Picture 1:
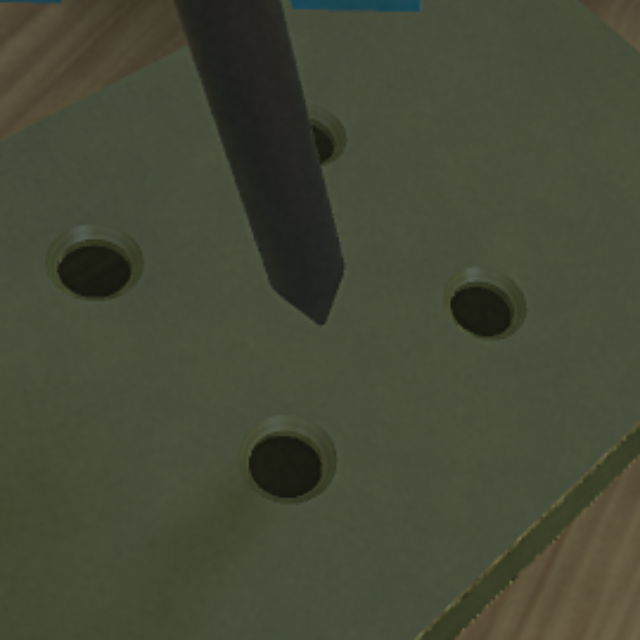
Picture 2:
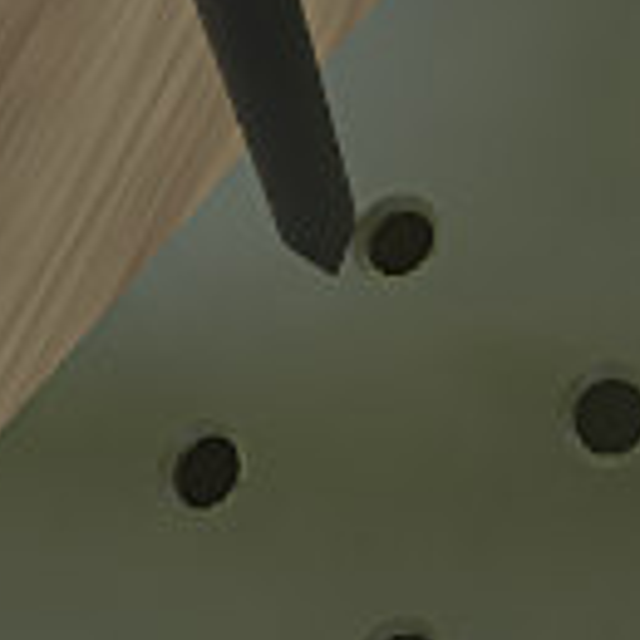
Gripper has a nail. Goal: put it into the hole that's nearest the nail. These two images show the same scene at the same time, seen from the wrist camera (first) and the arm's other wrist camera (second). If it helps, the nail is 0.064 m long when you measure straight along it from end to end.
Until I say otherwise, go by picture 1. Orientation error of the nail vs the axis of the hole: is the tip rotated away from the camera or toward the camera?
away
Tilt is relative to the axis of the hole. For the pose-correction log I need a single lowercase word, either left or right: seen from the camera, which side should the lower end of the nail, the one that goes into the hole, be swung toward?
left
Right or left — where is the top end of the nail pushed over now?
It is pushed over to the left.
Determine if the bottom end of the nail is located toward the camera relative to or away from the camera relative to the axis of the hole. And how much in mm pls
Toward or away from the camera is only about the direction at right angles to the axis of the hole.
6.3 mm away
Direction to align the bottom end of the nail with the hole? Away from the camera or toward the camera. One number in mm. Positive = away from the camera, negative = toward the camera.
-6.3
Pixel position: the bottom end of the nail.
[321, 320]
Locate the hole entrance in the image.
[288, 458]
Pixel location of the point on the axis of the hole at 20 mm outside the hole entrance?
[330, 327]
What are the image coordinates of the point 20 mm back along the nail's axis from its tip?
[281, 183]
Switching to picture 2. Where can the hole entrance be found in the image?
[395, 238]
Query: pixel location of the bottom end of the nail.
[333, 271]
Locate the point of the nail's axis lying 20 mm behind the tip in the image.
[290, 135]
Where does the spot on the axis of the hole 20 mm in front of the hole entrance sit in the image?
[289, 146]
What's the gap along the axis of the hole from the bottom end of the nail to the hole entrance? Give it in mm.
10.9 mm
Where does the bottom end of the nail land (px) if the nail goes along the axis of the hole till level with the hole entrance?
[388, 312]
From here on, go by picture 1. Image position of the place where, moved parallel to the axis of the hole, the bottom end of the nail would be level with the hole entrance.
[299, 390]
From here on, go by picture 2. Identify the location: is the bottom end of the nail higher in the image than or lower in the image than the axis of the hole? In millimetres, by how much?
6.4 mm lower
